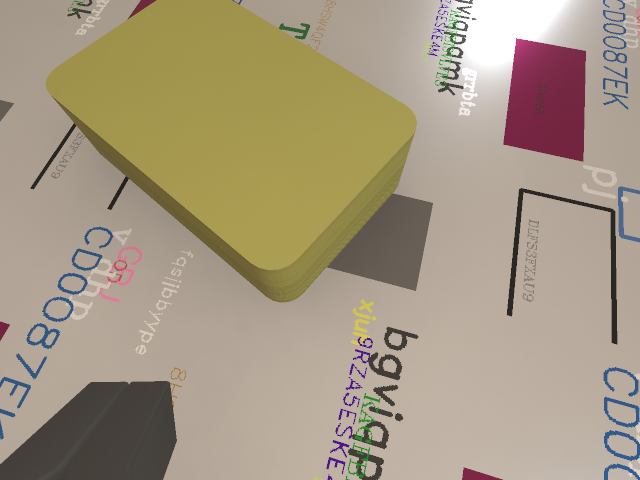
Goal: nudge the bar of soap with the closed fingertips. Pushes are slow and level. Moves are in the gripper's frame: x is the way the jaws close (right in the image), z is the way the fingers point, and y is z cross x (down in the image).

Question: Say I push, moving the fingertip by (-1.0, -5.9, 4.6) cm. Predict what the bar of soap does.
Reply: It slides, and turns clockwise by about 20° (seen from above).

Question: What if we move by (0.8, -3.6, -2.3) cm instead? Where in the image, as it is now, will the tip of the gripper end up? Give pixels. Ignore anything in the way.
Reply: (81, 288)

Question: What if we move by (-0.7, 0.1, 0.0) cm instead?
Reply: (98, 419)
